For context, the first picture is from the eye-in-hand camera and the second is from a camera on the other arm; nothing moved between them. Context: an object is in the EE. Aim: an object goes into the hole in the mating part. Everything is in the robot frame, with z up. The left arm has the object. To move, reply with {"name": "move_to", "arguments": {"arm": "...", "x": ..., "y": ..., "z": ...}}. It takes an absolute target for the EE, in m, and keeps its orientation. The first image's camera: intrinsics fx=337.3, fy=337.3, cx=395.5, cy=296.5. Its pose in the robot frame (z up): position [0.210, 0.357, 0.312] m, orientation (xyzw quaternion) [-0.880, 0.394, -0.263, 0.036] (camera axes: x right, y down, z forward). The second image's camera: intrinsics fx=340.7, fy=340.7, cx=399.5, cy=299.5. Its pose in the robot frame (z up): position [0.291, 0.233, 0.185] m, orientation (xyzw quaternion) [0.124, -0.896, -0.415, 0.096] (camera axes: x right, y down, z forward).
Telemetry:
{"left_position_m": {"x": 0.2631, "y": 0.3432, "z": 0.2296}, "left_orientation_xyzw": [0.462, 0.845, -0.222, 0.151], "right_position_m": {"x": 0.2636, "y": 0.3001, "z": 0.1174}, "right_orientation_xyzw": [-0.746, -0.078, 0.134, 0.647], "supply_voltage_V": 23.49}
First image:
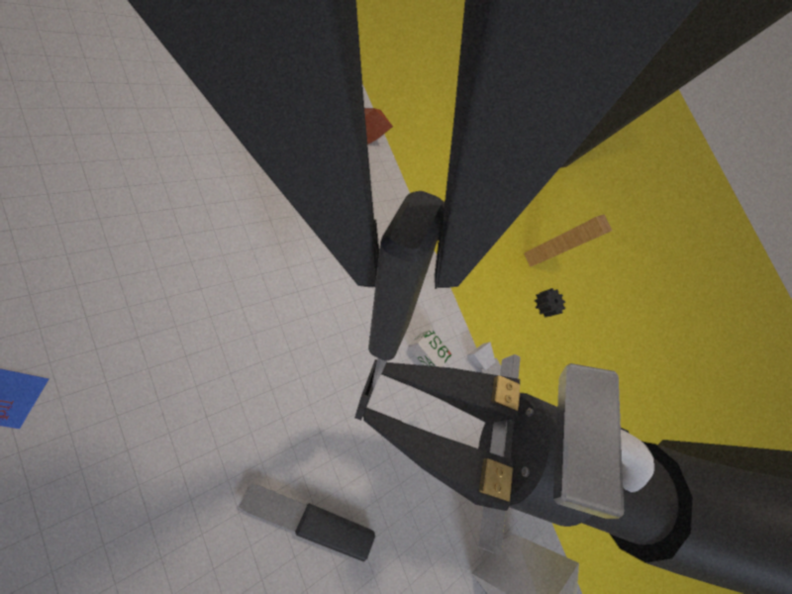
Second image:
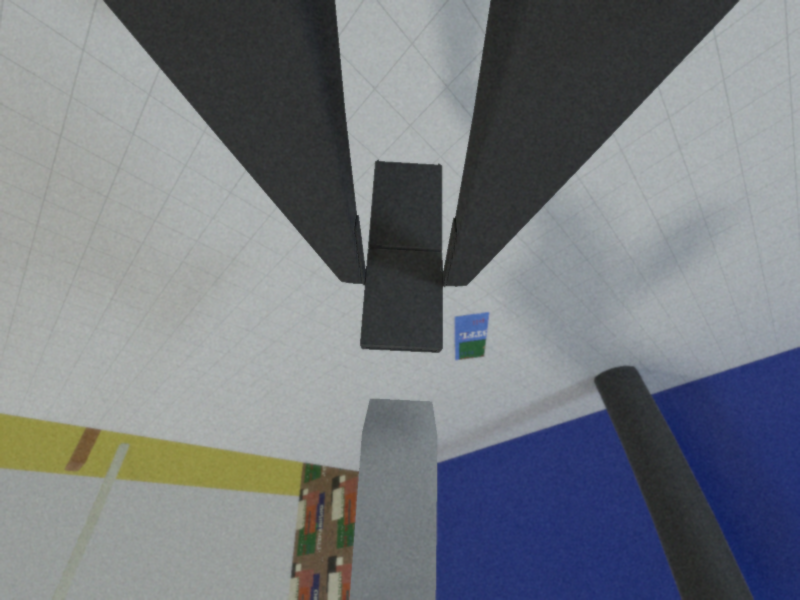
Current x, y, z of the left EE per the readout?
{"x": 0.2631, "y": 0.3432, "z": 0.2296}
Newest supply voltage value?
23.49 V
